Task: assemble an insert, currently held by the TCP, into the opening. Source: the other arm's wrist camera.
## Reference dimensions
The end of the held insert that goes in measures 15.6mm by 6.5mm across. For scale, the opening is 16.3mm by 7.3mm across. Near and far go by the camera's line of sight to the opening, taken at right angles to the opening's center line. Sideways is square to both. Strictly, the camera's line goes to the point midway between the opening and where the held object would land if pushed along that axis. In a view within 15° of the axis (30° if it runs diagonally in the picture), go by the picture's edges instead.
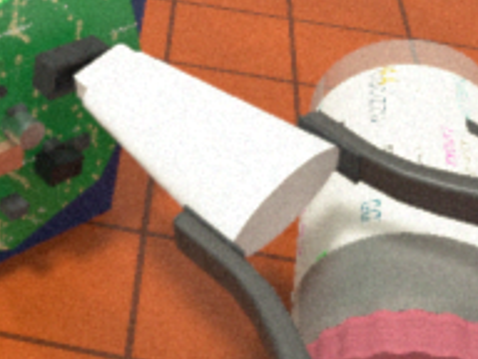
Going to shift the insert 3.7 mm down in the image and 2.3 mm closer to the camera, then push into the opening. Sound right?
No. Swing the insert's tail end 3 deg closer to the camera, pivoting on its tip. Twist it 17 deg clockwise, as seen from its tail end. Then make that move, and slide it straight in.

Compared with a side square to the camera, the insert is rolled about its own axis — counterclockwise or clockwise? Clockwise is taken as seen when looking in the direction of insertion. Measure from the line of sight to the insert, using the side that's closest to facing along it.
clockwise
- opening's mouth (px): (80, 73)
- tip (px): (98, 68)
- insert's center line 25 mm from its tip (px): (171, 120)
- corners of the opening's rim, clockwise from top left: (56, 71), (107, 52), (103, 76), (53, 95)
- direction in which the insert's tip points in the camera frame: [-0.64, -0.50, 0.58]
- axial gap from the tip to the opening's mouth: 1.7 mm
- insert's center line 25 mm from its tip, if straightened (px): (167, 120)
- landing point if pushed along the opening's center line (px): (93, 65)
